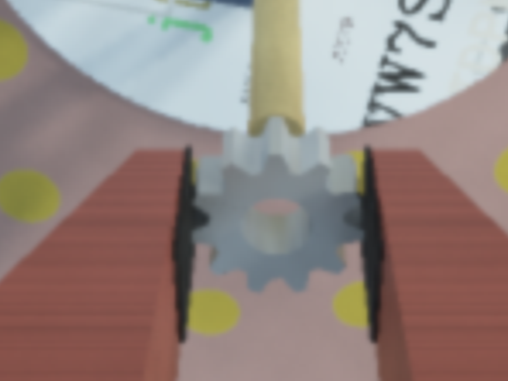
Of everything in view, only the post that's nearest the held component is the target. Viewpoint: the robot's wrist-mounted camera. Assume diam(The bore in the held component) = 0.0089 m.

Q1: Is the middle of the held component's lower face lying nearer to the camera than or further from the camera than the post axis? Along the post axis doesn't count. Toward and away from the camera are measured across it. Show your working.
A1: Leading end at [276, 188], post at [276, 139]
Gap along the axis ≈ 7.8 mm
Pushed straight on, it lands at [276, 156]
Its miss has a component of 16.8 px further from the camera
Scale that way ≈ 6.03 px/mm
Offset = 16.8 / 6.03 = 2.8 mm
Answer: Further

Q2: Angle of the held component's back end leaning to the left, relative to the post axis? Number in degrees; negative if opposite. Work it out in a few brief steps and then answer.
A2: Leading end at [276, 188]
10 mm back along its center line: [276, 234]
If it were straight, that would be at [276, 234]
The difference has a component of 0.0 px to the left
At about 7.95 px/mm, that's 0.0 / 7.95 = 0.0 mm
Its back end leans asin(0.0 / 10) = 0° that way
Answer: 0

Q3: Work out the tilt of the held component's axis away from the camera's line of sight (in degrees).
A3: 35

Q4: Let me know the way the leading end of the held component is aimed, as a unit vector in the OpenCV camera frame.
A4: [0.00, -0.55, 0.83]

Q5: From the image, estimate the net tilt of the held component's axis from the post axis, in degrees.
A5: 0
